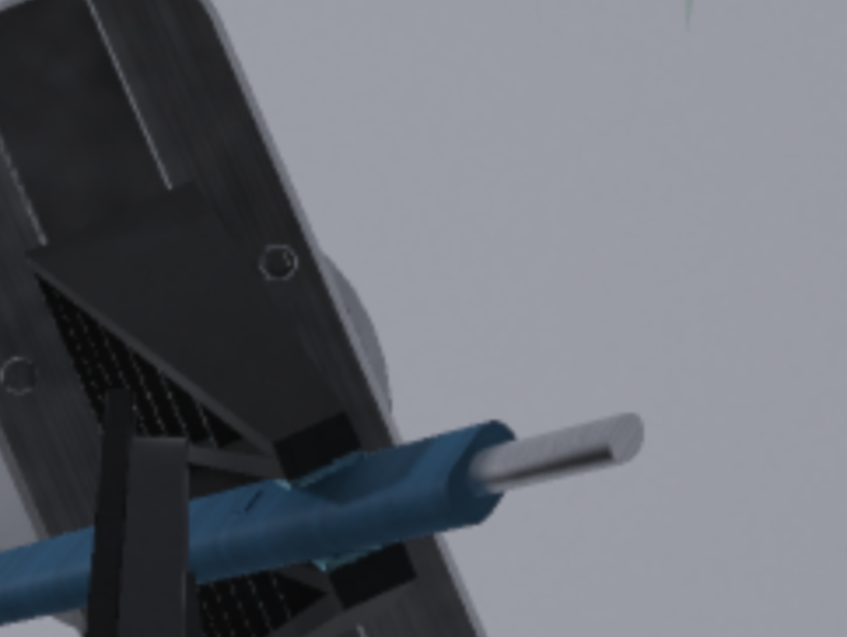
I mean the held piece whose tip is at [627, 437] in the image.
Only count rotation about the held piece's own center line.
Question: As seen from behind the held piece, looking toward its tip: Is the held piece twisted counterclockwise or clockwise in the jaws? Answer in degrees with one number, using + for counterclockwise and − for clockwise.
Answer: -19
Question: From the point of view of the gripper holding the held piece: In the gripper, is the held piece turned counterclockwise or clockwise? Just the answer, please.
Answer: clockwise
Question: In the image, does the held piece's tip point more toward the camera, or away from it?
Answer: toward
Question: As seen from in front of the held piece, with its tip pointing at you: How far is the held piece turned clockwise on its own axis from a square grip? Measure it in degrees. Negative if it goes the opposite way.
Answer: -19
